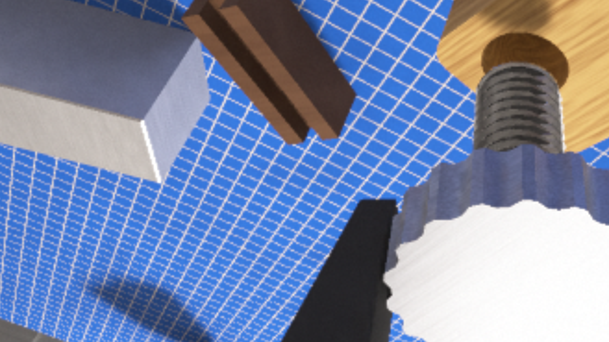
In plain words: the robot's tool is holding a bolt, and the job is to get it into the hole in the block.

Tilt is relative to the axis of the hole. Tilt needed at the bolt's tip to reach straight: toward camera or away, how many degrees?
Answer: Toward, 9°
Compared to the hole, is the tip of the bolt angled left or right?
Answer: Left.
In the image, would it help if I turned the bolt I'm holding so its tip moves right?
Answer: Yes
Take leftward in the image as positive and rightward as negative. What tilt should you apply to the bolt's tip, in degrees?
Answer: -8°
